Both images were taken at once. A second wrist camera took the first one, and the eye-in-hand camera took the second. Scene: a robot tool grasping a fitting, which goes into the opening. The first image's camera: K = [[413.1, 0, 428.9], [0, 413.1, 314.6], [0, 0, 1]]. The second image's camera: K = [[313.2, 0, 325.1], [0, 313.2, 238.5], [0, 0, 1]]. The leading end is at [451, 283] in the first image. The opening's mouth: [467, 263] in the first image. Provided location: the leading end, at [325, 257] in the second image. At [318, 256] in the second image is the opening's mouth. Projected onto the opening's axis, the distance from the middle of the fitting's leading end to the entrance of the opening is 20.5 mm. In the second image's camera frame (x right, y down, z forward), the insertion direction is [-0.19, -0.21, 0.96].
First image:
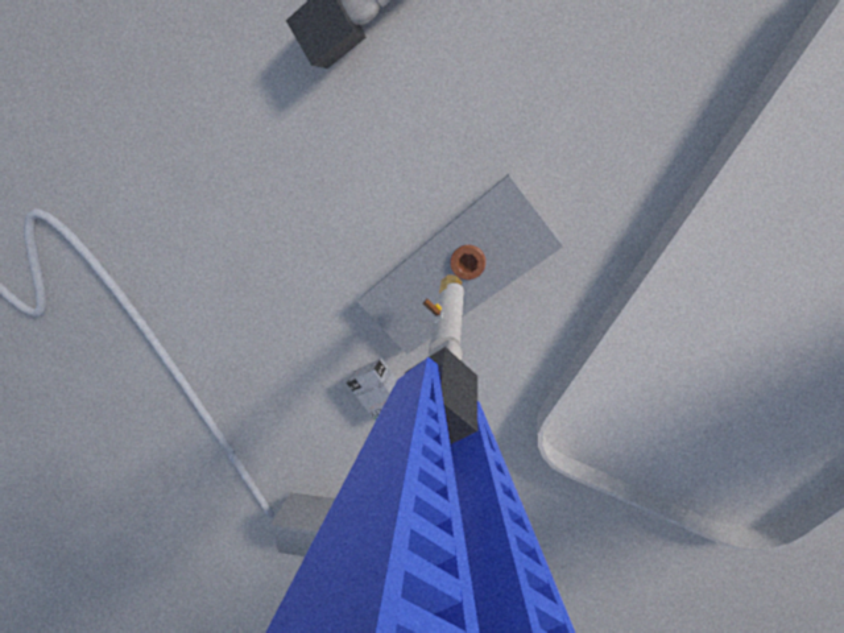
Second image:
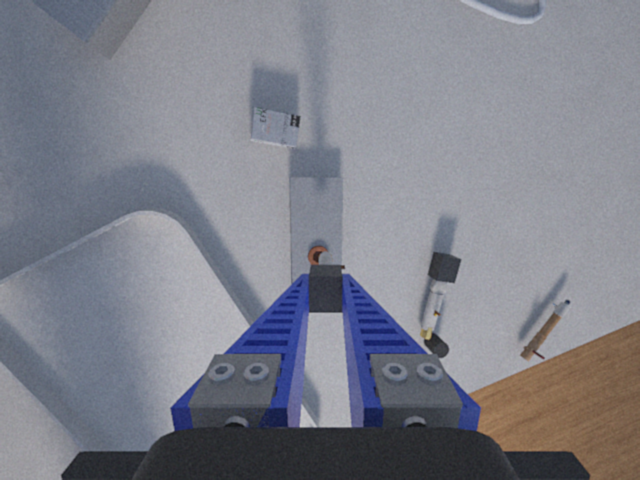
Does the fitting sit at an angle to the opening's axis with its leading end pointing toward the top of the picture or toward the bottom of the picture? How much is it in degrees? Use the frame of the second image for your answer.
down, 3°
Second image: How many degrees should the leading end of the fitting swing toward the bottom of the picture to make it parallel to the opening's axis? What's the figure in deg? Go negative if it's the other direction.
-3
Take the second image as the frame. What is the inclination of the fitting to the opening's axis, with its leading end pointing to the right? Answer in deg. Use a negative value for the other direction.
+11
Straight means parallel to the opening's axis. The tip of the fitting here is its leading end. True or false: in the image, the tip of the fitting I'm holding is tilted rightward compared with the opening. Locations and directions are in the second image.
True
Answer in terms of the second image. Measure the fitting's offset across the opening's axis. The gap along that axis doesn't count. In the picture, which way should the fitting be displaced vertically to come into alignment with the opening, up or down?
Down
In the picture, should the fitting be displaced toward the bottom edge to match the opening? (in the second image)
Yes
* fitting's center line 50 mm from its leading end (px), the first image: [442, 363]
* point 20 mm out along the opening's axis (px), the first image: [462, 278]
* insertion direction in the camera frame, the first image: [0.20, -0.43, 0.88]
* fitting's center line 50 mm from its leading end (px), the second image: [325, 278]
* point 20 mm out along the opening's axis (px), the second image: [323, 264]
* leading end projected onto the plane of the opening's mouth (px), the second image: [320, 250]
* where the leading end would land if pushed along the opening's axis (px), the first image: [457, 267]
